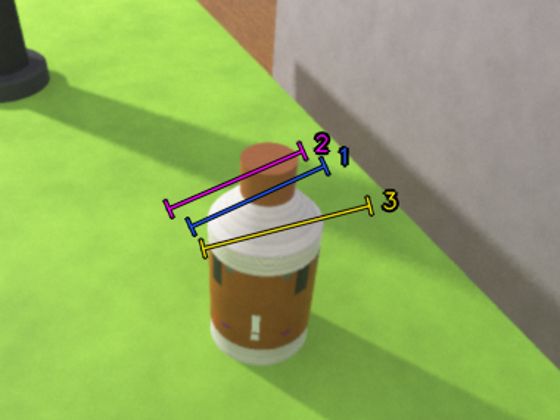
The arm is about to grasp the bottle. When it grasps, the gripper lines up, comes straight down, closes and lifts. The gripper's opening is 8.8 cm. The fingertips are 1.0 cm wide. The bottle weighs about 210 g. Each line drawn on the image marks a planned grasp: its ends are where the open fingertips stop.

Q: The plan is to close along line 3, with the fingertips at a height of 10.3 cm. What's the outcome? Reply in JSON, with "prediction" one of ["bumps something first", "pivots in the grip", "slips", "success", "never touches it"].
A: {"prediction": "never touches it"}
